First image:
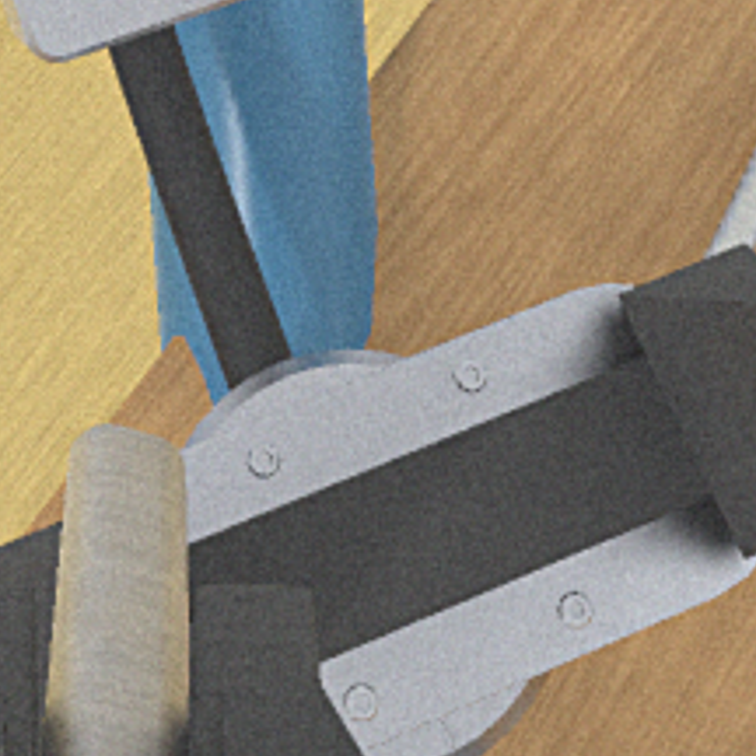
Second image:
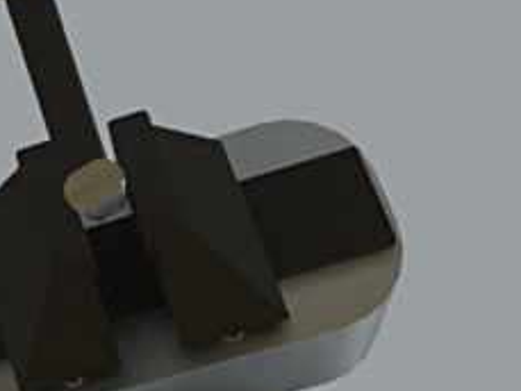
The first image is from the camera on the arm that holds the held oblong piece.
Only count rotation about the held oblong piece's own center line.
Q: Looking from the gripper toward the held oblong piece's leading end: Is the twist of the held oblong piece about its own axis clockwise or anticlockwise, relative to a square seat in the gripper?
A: Clockwise
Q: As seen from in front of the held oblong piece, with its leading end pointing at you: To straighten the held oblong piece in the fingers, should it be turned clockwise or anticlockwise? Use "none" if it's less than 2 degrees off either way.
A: Clockwise
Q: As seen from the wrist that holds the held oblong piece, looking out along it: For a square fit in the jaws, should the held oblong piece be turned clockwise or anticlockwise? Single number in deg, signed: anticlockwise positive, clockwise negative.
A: 15
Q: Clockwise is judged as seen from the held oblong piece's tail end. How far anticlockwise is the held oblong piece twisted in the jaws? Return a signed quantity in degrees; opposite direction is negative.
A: -15
